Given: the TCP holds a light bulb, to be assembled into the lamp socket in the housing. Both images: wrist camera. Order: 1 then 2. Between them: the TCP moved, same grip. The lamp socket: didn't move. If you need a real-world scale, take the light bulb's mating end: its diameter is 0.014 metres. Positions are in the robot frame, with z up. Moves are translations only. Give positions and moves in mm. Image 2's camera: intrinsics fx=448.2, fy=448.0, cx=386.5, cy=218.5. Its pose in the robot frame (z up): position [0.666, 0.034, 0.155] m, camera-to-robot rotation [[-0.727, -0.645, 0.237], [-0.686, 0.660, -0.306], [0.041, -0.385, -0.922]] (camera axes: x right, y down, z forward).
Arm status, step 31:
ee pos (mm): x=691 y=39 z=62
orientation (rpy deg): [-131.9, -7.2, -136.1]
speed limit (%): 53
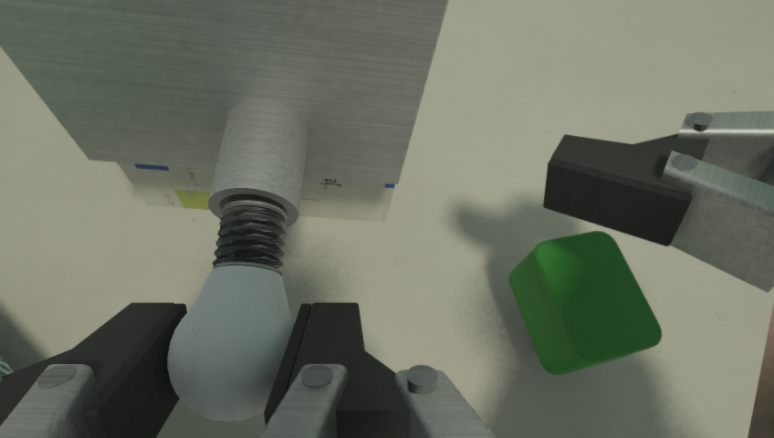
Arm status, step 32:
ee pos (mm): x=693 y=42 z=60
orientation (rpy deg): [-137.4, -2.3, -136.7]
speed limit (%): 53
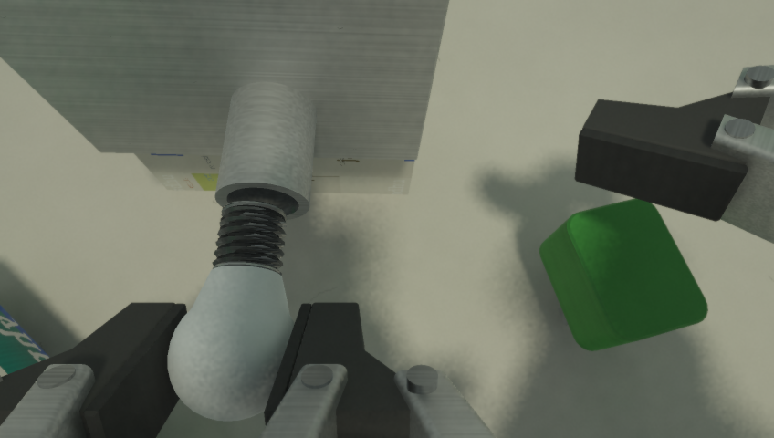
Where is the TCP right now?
x=693 y=42 z=60

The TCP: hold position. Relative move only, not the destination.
x=0 y=0 z=0
